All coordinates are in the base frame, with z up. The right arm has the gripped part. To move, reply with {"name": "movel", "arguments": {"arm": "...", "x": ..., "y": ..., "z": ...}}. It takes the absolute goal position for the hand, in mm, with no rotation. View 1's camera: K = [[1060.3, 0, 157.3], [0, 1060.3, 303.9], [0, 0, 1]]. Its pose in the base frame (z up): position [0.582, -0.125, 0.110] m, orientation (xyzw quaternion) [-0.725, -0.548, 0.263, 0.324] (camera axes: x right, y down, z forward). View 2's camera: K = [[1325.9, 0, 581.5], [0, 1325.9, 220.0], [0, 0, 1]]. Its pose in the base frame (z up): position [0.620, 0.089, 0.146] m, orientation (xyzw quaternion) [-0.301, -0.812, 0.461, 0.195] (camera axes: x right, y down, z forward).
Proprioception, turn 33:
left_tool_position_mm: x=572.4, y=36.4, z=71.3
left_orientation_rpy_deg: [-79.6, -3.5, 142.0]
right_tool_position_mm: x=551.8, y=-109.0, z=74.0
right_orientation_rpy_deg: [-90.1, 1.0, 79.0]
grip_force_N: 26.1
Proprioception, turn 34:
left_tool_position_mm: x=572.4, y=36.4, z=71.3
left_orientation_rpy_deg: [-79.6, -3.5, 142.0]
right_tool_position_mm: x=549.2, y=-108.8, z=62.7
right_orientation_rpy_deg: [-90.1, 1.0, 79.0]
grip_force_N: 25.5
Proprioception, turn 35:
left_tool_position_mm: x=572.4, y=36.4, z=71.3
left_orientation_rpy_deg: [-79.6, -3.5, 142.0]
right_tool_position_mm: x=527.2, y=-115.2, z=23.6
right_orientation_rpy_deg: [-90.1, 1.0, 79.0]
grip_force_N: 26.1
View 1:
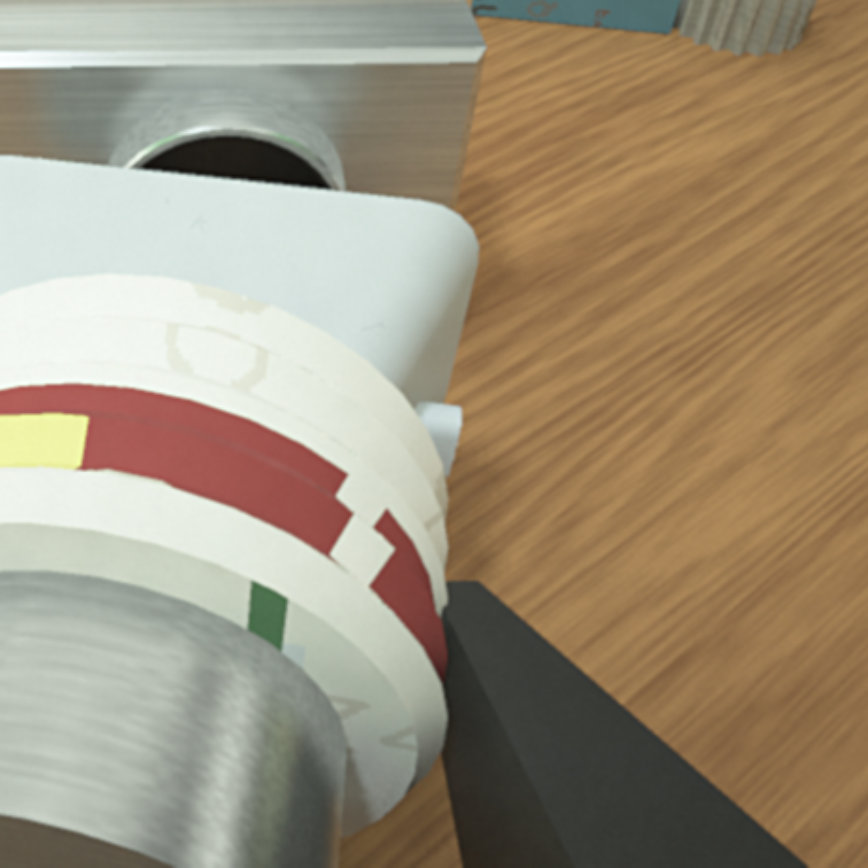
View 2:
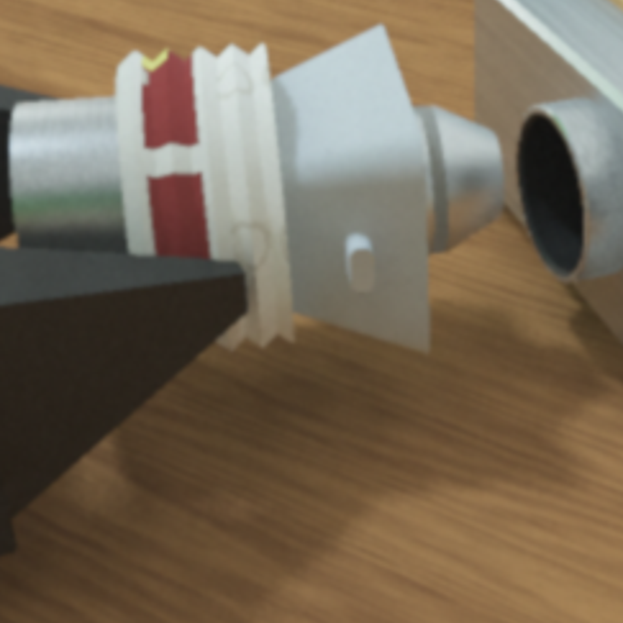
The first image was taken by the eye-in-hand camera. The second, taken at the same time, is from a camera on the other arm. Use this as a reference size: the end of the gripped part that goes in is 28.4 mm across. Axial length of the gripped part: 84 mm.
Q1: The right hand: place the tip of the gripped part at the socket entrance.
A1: {"name": "movel", "arguments": {"arm": "right", "x": 515.9, "y": -111.9, "z": 16.6}}
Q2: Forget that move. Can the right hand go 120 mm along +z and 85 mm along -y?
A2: {"name": "movel", "arguments": {"arm": "right", "x": 527.2, "y": -200.2, "z": 143.6}}
